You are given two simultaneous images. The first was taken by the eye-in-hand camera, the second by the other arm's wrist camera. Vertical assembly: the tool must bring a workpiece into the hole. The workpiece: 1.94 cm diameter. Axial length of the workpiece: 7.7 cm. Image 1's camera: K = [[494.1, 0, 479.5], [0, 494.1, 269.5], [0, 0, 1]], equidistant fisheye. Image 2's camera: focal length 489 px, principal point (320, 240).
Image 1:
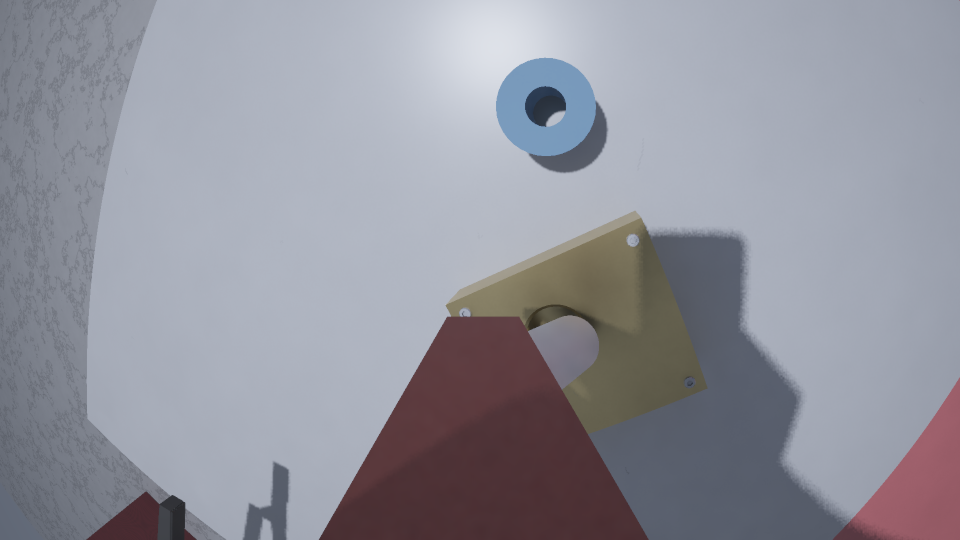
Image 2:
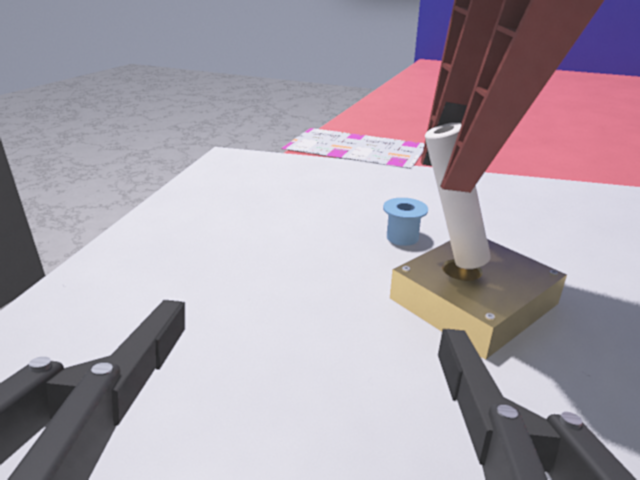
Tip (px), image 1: (571, 344)
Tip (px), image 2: (472, 259)
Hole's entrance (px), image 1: (555, 336)
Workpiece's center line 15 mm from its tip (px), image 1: (554, 354)
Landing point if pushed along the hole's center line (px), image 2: (471, 268)
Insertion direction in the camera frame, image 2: [-0.01, 0.87, 0.50]
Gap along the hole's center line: 0.64 cm
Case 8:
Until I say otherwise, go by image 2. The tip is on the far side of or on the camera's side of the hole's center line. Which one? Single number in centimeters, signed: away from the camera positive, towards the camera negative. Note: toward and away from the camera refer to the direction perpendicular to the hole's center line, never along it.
0.27
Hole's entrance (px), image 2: (462, 269)
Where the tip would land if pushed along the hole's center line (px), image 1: (571, 337)
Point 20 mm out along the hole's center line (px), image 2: (467, 239)
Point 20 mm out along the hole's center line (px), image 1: (551, 359)
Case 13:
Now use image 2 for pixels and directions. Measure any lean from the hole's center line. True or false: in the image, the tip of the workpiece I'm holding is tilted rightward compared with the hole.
True
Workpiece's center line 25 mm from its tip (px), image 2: (464, 220)
